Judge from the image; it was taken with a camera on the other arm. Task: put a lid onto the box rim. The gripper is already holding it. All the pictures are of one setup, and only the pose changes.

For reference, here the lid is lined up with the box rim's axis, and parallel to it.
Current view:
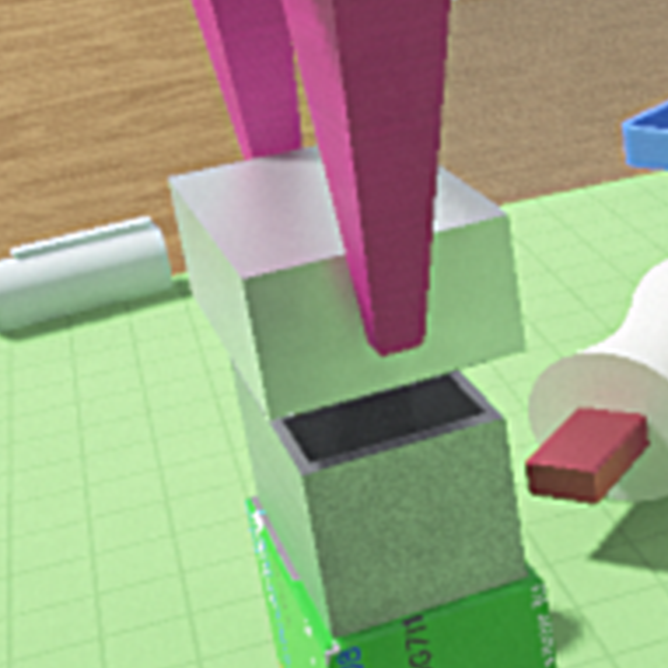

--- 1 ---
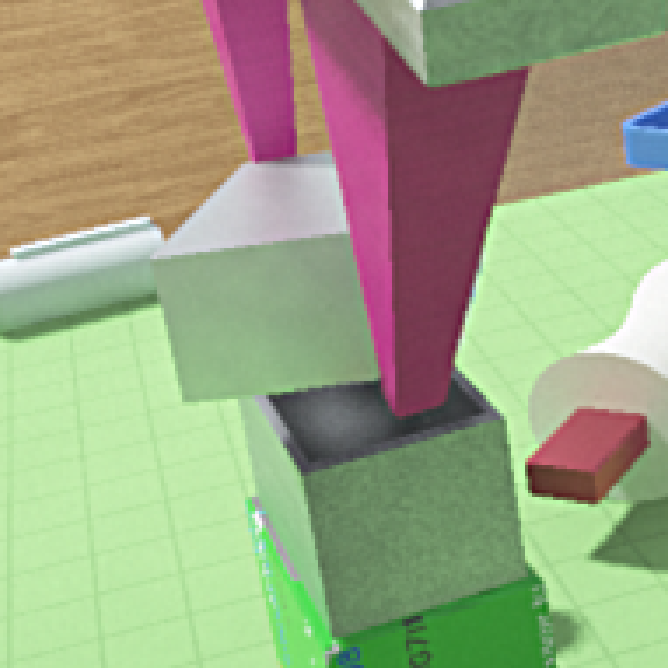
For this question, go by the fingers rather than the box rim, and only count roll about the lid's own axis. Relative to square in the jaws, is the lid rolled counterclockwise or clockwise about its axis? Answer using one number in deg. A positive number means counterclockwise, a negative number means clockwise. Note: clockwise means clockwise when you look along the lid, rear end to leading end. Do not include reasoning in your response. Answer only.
-24.2
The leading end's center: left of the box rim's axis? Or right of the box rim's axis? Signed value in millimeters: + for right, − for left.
0.6
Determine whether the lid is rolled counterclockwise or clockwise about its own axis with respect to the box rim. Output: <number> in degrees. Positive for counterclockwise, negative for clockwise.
-24.1
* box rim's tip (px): [357, 384]
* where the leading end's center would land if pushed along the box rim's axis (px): [364, 393]
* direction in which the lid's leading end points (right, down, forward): [0.15, 0.95, 0.27]

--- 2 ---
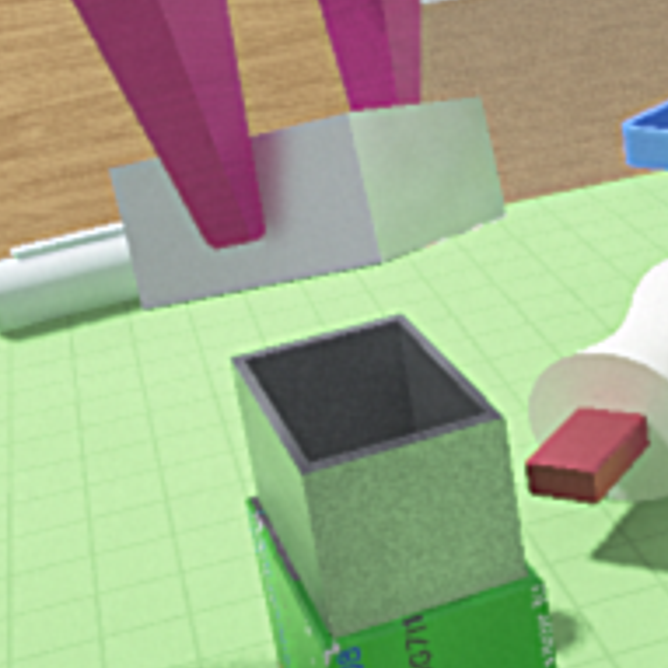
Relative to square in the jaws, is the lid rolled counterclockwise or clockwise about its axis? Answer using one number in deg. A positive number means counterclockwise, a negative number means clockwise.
0.0
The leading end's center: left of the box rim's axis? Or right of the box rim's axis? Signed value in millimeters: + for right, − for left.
0.6
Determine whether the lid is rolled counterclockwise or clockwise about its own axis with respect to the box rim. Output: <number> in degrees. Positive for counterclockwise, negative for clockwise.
-36.4
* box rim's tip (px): [357, 384]
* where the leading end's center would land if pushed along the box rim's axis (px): [360, 369]
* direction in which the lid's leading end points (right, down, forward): [0.21, 0.97, 0.08]

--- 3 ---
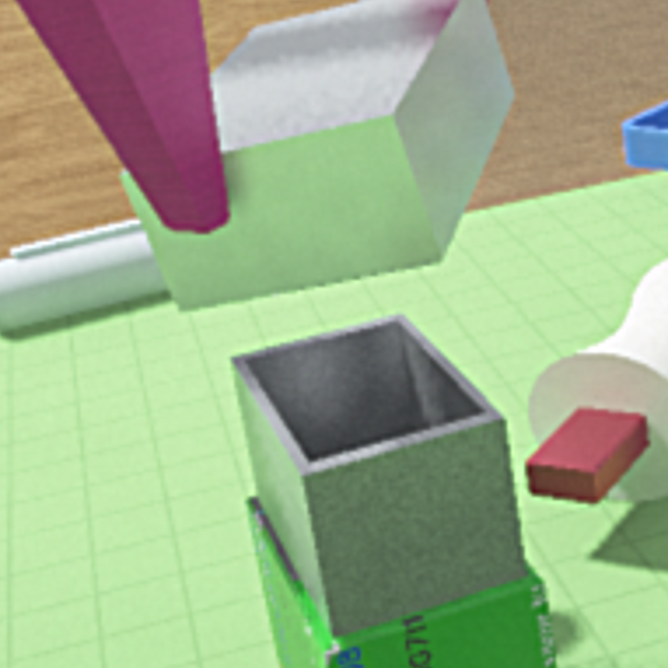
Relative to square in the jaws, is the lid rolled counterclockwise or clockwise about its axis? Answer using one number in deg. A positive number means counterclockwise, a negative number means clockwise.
15.5
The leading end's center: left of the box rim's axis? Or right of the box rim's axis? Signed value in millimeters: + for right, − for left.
4.2
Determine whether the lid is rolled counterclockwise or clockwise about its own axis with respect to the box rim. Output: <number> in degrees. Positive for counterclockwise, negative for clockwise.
-32.2
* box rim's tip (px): [357, 384]
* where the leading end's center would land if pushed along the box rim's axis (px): [395, 397]
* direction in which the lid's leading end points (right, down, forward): [0.28, 0.87, 0.41]

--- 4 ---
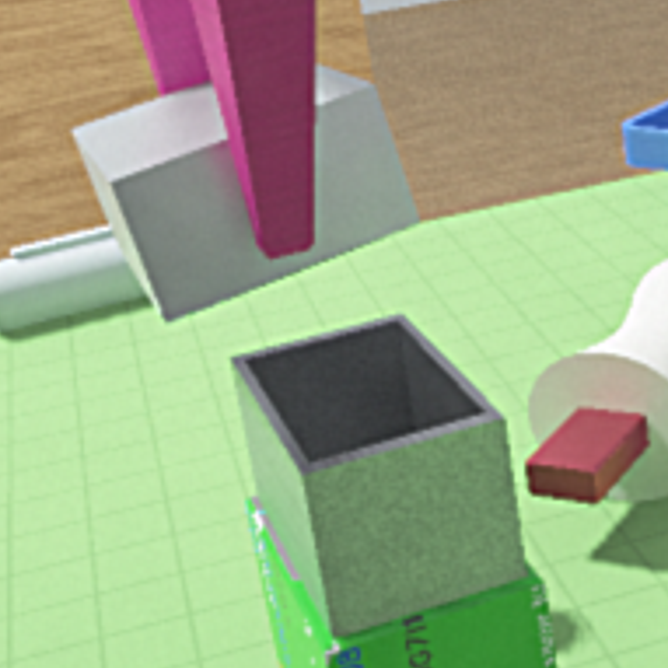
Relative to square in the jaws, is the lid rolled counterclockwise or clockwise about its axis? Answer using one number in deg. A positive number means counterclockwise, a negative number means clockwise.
0.4
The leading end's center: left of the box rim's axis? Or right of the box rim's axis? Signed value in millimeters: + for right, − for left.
-8.6
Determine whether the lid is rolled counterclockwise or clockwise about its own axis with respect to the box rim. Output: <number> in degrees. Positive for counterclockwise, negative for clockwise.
0.0
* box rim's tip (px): [357, 384]
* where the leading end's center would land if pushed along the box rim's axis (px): [284, 382]
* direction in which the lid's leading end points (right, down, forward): [0.28, 0.91, 0.30]
